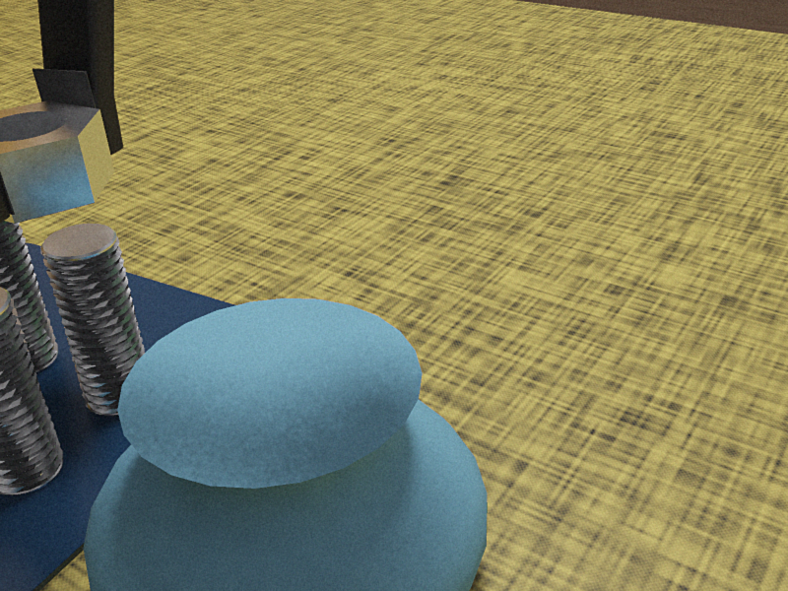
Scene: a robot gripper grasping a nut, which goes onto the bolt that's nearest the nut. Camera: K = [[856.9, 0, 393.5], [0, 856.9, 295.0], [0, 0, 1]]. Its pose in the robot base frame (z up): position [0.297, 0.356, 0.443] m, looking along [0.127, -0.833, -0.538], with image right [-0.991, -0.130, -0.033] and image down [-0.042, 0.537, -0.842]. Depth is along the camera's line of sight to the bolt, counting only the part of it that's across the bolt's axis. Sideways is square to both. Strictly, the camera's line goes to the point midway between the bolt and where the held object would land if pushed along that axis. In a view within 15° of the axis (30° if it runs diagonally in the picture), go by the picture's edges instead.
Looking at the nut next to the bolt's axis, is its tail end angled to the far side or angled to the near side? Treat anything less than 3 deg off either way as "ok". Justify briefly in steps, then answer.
Leading end at (41, 190)
20 mm back along its center line: (22, 127)
If it were straight, that would be at (23, 127)
The difference has a component of 0.6 px to the far side
At about 1.17 px/mm, that's 0.6 / 1.17 = 0.5 mm
Its tail end leans asin(0.5 / 20) = 1° that way, so its leading end points to the near side
Answer: ok
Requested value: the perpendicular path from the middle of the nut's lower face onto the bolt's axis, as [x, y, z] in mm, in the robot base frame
[-4.5, -5.6, 0.0]
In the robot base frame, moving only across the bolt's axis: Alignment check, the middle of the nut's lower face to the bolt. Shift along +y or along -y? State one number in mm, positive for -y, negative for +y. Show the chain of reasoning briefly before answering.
Move right ≈ 6.8 mm, along [-0.85, -0.53, 0.00]
Move to the far side ≈ 2.4 mm, along [0.53, -0.85, 0.00]
y: 6.8 × -0.53 + 2.4 × -0.85 = -5.6 mm
Answer: +5.6
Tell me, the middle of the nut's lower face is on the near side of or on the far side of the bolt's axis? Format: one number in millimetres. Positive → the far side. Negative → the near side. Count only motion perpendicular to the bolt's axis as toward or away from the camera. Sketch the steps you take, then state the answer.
Leading end at (41, 190), bolt at (78, 239)
Gap along the axis ≈ 19.5 mm
Pushed straight on, it lands at (57, 247)
Its miss has a component of 3.4 px to the near side
Scale that way ≈ 1.42 px/mm
Offset = 3.4 / 1.42 = 2.4 mm
Answer: -2.4
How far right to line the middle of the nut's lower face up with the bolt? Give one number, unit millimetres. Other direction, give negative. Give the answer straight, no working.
+6.8
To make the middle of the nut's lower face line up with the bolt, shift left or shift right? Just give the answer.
right
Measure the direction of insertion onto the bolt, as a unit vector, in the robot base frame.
[0.00, 0.00, -1.00]
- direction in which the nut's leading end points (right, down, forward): [0.05, 0.85, 0.52]
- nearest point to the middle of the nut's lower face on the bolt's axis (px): (63, 183)
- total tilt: 1 deg
